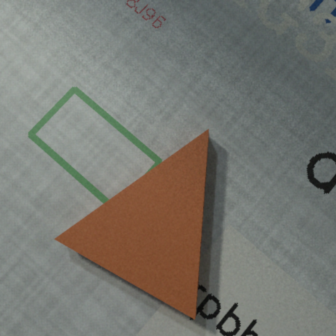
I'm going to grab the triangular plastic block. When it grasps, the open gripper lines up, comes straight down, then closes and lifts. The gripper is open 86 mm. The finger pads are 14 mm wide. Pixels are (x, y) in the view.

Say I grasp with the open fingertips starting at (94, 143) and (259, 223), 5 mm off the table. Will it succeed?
Yes
